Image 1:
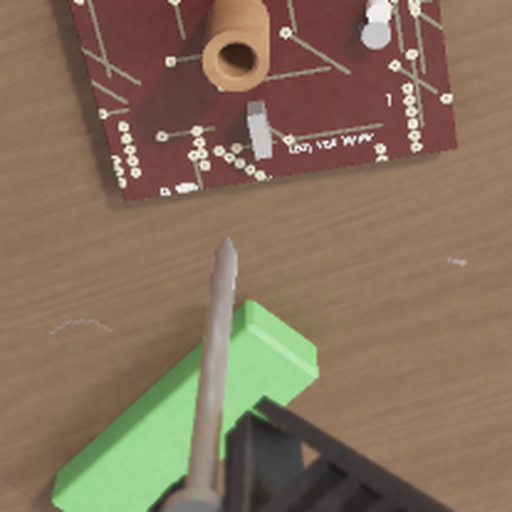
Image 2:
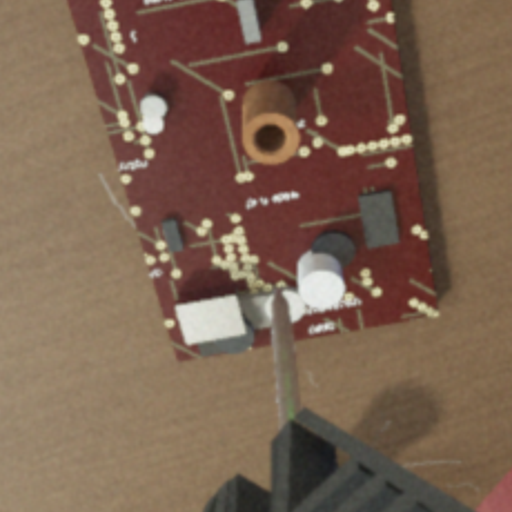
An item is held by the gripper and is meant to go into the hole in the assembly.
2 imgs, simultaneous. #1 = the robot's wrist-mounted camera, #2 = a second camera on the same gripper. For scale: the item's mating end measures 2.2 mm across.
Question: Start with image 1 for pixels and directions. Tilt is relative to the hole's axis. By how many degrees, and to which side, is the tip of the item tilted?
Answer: 2° to the right
